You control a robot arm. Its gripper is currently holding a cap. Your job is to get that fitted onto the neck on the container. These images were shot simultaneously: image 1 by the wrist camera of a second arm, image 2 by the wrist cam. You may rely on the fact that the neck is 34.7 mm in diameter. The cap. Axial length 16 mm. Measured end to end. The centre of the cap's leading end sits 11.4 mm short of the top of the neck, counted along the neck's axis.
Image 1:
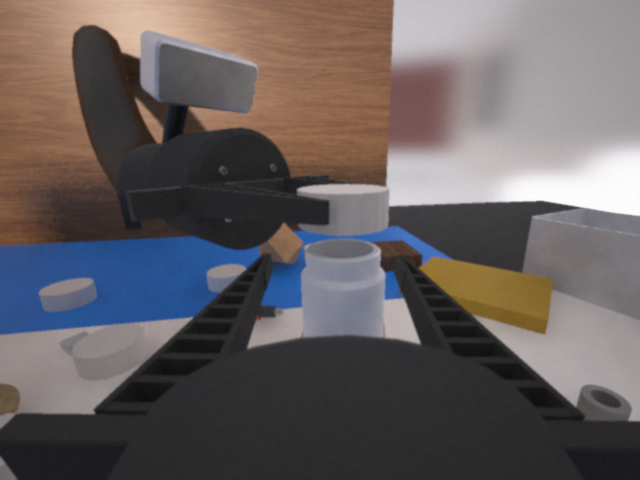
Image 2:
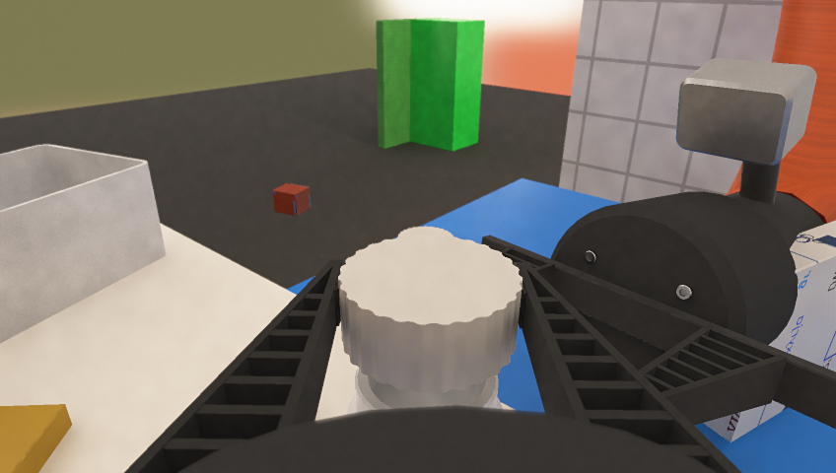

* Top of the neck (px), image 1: (342, 248)
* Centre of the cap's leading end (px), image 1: (343, 224)
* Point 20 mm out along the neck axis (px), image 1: (343, 205)
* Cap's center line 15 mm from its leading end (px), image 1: (343, 191)
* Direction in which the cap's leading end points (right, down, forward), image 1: [0.01, 0.96, 0.27]
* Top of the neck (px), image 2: (426, 373)
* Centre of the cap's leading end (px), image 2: (428, 333)
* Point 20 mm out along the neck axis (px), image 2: (428, 303)
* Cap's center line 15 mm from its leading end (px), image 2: (430, 277)
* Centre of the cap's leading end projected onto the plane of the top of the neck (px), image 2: (427, 373)
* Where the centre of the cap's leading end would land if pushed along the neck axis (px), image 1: (342, 248)
